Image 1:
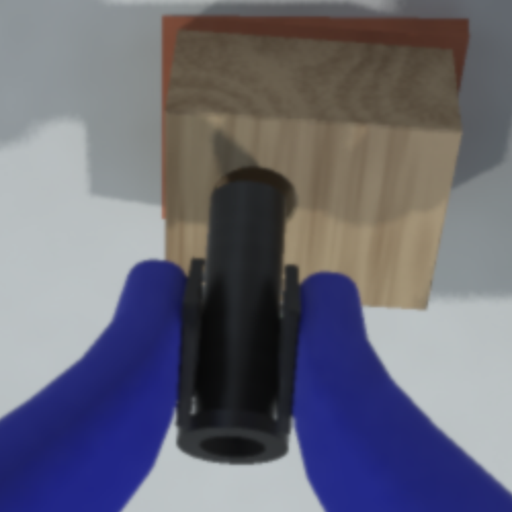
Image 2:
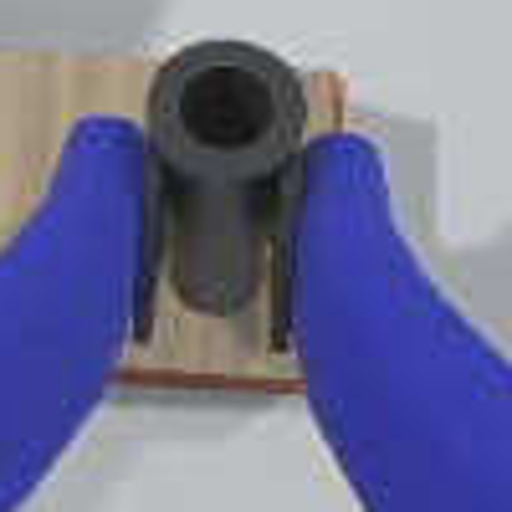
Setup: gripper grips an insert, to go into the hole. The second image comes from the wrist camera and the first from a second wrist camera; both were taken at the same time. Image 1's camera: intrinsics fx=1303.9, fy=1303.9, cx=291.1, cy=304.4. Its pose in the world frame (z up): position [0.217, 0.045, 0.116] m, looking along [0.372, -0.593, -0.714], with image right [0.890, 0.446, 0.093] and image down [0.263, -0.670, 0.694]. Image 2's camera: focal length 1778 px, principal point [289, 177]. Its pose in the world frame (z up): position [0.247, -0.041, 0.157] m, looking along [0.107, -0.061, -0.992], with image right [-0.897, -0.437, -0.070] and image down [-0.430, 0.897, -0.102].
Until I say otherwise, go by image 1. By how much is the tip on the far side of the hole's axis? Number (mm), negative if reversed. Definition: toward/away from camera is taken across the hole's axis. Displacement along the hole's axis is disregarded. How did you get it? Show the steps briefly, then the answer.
Tip at [248, 200], hole at [255, 200]
Gap along the axis ≈ 3.6 mm
Pushed straight in, it lands at [249, 181]
Its miss has a component of 18.3 px nearer to the camera
Scale that way ≈ 6.51 px/mm
Offset = 18.3 / 6.51 = 2.8 mm
Answer: -2.8

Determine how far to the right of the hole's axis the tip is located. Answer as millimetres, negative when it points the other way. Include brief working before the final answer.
Tip at [248, 200], hole at [255, 200]
Gap along the axis ≈ 3.6 mm
Pushed straight in, it lands at [249, 181]
Its miss has a component of 6.5 px to the left
Scale that way ≈ 8.34 px/mm
Offset = 6.5 / 8.34 = 0.8 mm
Answer: -0.8

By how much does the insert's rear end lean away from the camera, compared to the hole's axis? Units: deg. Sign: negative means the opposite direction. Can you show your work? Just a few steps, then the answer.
If it were straight, the insert would be seen about 39° from end-on
It's seen about 60° from end-on
Its rear end leans 60 - 39 = 21° further from the camera, so its tip points nearer to the camera
Answer: 21
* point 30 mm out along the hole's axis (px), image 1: [243, 382]
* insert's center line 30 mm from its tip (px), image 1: [232, 443]
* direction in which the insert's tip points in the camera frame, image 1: [0.04, -0.90, 0.43]
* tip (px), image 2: [216, 270]
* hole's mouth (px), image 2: [210, 240]
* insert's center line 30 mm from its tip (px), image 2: [226, 110]
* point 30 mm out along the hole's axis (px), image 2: [210, 217]
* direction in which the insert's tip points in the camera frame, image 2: [-0.06, 0.45, 0.89]
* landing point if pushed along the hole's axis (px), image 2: [216, 271]
